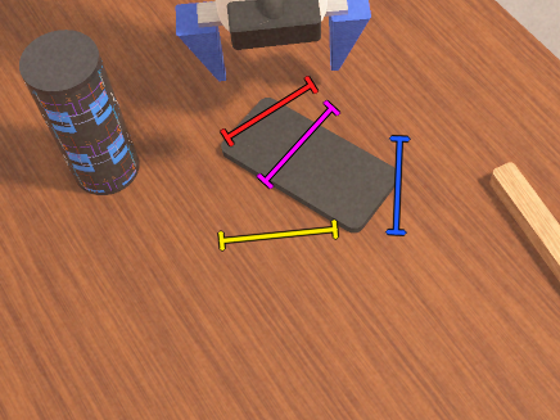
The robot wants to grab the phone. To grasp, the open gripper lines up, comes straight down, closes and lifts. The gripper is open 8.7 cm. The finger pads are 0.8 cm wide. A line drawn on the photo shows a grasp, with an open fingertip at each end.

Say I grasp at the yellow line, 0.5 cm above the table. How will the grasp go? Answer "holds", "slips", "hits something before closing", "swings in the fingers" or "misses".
hits something before closing
